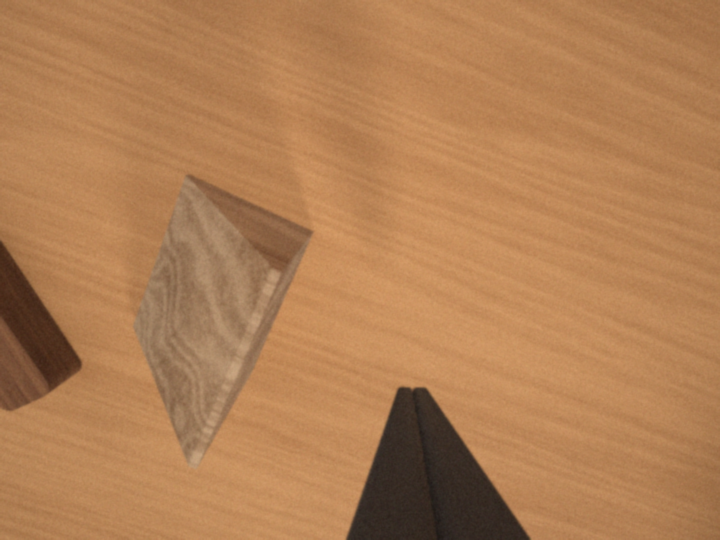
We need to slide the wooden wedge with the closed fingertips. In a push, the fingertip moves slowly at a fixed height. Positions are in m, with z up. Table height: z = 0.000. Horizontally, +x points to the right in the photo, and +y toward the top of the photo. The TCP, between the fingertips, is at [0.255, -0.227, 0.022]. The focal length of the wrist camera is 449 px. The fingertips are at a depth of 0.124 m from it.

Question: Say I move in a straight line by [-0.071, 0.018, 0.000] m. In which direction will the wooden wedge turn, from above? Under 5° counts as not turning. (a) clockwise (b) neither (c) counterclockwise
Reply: a
